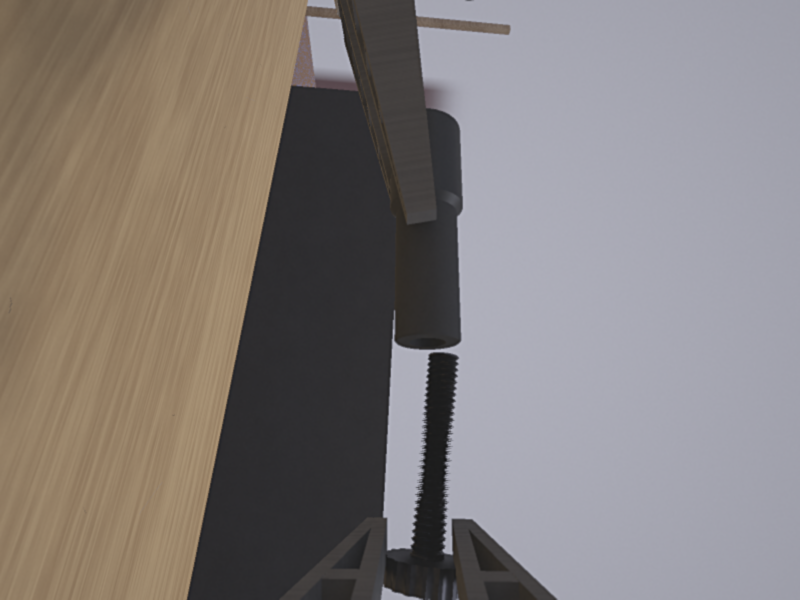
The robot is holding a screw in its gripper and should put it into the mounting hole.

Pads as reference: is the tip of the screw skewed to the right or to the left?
Right
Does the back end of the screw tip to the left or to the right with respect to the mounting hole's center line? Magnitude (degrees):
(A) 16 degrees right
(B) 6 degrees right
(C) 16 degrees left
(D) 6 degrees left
D
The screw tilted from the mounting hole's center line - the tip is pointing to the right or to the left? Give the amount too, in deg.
Right, 6 degrees
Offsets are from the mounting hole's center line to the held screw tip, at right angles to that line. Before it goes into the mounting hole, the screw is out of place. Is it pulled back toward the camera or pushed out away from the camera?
Pushed out
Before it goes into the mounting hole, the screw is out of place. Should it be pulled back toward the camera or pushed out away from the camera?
Pulled back
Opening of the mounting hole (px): [427, 342]
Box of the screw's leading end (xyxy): [428, 351, 458, 358]
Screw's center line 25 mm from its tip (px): [435, 459]
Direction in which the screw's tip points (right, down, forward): [0.11, -0.95, 0.31]
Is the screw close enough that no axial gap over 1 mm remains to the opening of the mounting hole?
Yes
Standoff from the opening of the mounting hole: 0.5 mm
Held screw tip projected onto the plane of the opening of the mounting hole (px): [443, 353]
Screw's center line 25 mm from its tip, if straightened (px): [445, 460]
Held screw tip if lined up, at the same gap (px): [427, 344]
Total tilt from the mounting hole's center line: 6 degrees
